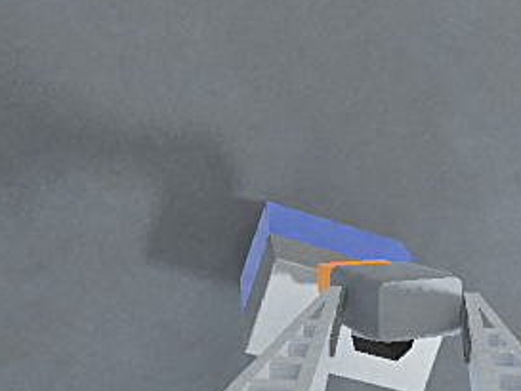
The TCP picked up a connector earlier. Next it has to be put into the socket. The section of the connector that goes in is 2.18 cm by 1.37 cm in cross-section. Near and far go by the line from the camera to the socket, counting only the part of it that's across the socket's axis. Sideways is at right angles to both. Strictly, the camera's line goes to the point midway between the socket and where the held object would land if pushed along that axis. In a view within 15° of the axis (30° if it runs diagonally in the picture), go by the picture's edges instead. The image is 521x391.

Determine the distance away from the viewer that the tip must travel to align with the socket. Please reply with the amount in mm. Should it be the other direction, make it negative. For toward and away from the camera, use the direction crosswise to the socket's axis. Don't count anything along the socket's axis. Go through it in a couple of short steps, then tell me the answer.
Tip at (350, 283), socket at (382, 336)
Gap along the axis ≈ 15.6 mm
Pushed straight in, it lands at (343, 270)
Its miss has a component of 77.3 px toward the viewer
Scale that way ≈ 2.81 px/mm
Offset = 77.3 / 2.81 = 27.5 mm
So: 27.5
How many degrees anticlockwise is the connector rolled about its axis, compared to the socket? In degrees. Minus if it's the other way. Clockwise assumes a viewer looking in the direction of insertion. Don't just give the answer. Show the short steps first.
Across its tip, its midline runs from (350, 261) to (350, 305)
Matched to the socket, that would run from (356, 262) to (344, 304)
So it's rolled about 17° anticlockwise
So: 17
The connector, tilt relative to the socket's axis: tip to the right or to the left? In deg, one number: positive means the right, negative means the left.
-14
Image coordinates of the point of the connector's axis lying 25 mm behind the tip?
(381, 294)
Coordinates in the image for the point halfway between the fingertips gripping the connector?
(402, 297)
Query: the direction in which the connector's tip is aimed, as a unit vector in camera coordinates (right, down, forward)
[-0.40, -0.01, 0.92]
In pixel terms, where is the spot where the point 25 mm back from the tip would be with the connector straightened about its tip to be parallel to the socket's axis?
(364, 308)
